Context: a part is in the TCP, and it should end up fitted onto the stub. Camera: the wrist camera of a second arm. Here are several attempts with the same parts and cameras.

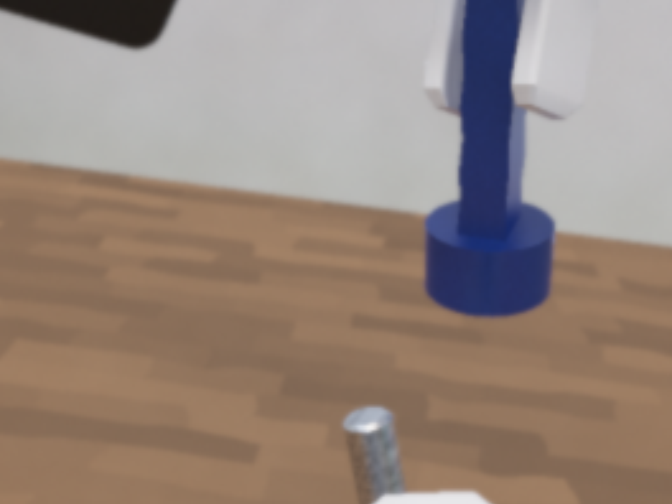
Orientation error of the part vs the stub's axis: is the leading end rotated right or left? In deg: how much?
9° left
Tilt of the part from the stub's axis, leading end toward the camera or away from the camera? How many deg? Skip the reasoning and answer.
10° away
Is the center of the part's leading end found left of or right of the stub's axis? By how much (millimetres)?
18 mm right
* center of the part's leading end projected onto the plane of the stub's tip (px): (493, 328)

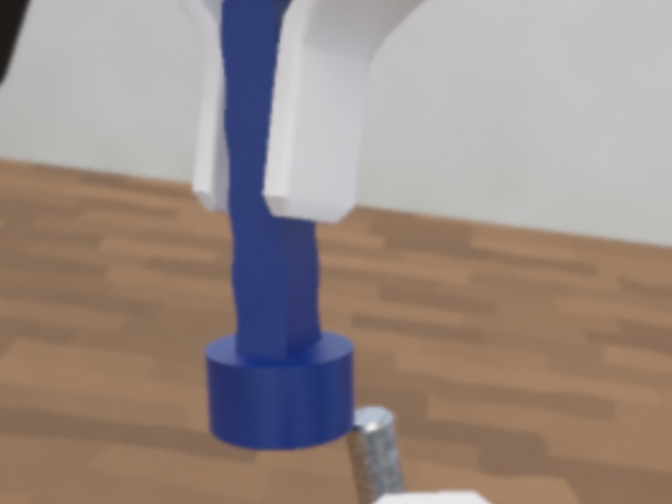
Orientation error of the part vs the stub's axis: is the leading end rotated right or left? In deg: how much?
10° left
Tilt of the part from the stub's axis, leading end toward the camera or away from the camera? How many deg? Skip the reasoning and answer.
4° toward
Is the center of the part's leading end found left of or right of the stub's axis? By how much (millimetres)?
10 mm left
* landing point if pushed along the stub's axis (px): (285, 438)
